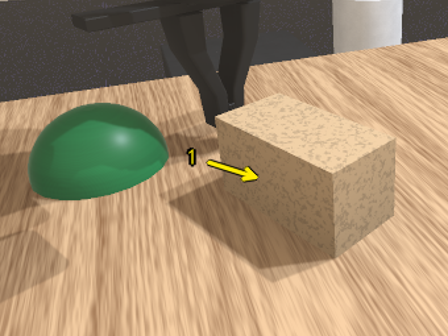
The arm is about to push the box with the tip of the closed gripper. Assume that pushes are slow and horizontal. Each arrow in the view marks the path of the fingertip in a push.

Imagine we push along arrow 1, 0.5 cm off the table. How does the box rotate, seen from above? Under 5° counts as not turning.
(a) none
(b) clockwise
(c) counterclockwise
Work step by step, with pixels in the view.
The push goes from (209, 162) to (255, 177).
In the view, it goes mostly right.
The center of mass is at (303, 165). Projected to the push's height, it's at (305, 193).
The push's line passes through the center of mass.
Pushing right, through the center of mass, slides it with almost no turn.
Answer: a
